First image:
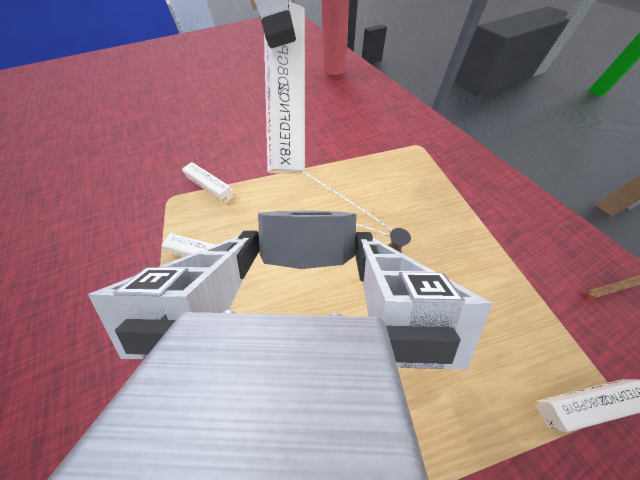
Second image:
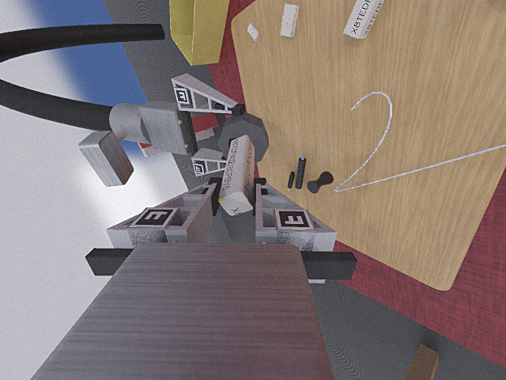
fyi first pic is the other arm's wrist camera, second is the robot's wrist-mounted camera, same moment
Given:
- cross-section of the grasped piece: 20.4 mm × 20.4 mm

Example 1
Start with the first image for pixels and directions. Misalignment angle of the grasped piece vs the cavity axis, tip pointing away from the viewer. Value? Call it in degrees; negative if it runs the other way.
0
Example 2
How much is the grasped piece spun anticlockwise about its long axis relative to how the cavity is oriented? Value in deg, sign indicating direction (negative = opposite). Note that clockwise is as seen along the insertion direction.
25
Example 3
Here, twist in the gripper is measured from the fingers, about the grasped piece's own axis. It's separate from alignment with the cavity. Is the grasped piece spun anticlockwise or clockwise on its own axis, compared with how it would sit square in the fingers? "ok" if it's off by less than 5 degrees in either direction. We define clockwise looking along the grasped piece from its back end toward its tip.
anticlockwise
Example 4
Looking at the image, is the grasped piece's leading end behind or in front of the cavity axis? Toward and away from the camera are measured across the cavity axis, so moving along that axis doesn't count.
behind
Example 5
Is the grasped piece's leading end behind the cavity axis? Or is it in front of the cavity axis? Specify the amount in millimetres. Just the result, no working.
behind, 9 mm
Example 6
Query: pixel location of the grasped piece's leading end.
(286, 172)
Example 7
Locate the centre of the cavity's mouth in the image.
(311, 213)
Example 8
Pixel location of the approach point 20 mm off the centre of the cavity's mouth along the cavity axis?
(311, 180)
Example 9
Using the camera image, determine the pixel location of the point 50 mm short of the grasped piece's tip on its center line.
(284, 85)
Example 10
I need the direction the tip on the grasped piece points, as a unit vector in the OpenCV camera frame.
[-0.01, 0.99, 0.16]
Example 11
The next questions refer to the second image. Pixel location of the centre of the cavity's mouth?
(239, 147)
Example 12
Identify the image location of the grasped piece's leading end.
(243, 145)
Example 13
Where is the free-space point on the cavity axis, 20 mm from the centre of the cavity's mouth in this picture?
(237, 156)
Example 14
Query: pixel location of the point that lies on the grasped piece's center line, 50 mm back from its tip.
(239, 173)
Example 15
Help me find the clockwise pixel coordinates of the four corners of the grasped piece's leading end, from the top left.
(230, 141), (247, 134), (254, 149), (239, 155)
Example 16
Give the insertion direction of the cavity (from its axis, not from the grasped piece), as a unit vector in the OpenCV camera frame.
[0.02, -0.65, 0.76]
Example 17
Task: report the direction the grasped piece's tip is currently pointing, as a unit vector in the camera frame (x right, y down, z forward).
[0.02, -0.65, 0.76]
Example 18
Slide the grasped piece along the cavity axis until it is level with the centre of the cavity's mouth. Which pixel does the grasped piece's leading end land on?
(244, 135)
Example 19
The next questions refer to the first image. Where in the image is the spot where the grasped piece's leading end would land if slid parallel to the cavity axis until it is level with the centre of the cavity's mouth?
(286, 212)
